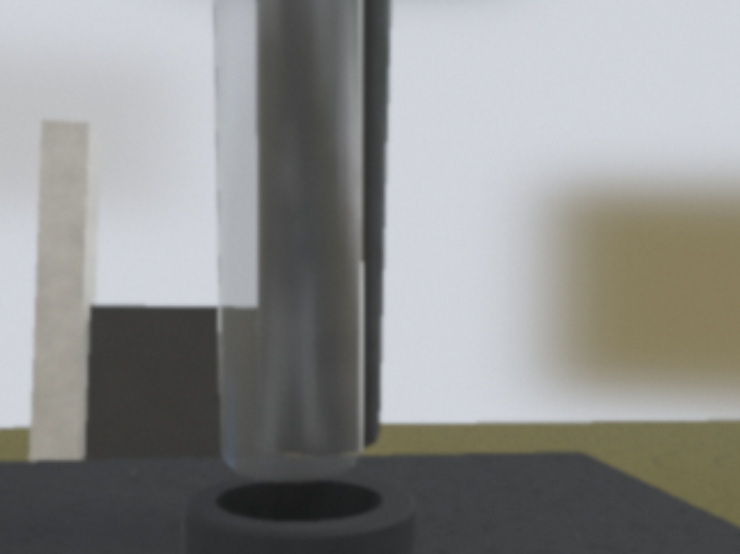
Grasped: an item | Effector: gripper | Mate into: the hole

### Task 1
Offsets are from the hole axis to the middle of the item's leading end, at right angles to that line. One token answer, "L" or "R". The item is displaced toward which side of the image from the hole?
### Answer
L
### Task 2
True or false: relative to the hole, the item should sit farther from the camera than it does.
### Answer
False
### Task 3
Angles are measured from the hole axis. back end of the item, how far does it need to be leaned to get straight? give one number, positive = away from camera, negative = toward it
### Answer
+8°
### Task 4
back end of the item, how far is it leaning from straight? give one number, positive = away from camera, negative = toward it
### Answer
-8°
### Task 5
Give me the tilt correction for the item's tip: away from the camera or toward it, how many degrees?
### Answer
Toward the camera, 8°
